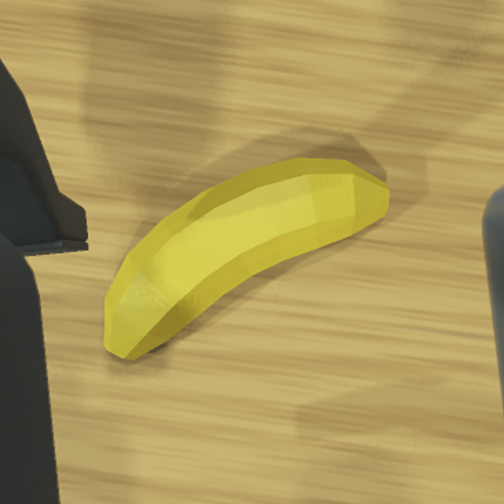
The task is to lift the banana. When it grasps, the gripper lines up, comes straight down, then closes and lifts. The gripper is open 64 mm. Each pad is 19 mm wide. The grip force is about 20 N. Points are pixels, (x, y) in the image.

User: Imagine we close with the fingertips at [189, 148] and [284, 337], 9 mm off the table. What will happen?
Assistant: It's held firmly, and lifts cleanly.
